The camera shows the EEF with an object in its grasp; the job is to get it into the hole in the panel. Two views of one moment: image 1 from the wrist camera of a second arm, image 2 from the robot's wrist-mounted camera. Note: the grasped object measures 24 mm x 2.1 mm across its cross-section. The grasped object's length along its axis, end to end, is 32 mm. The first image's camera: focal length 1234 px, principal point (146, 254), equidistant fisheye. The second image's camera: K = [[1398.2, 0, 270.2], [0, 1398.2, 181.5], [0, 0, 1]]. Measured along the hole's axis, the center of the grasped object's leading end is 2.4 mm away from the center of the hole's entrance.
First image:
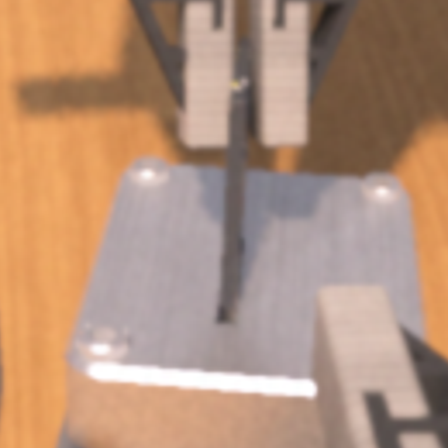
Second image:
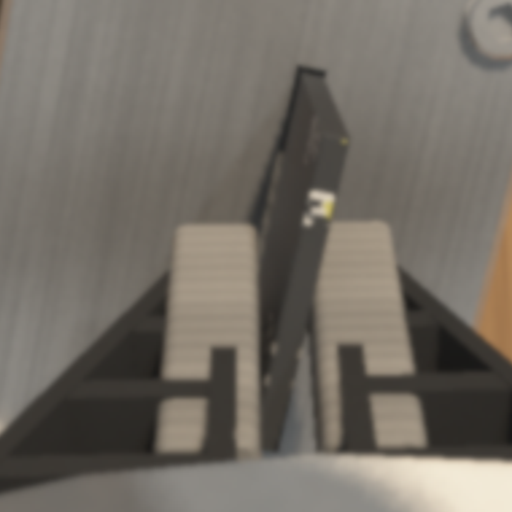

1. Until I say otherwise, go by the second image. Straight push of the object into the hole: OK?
Yes. It's lined up and straight, so push it straight in.
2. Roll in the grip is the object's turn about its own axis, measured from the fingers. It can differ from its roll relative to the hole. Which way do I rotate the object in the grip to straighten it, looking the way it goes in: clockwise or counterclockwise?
counterclockwise
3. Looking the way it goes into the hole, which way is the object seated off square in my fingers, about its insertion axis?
Clockwise
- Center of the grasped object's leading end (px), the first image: (231, 264)
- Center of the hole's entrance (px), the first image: (231, 278)
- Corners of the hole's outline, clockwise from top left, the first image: (227, 236), (245, 237), (235, 325), (215, 323)
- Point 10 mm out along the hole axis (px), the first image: (234, 220)
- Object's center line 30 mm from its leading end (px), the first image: (241, 79)
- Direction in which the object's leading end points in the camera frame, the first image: [-0.01, 0.86, 0.52]
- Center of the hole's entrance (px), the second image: (284, 193)
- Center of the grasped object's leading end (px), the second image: (285, 199)
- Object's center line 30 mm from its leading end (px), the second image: (298, 289)
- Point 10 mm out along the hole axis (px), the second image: (287, 218)
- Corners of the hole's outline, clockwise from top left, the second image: (297, 64), (327, 70), (271, 318), (242, 312)
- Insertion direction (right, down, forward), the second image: [-0.02, -0.21, 0.98]
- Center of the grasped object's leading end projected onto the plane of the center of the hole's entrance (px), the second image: (284, 193)
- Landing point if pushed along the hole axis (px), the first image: (231, 278)
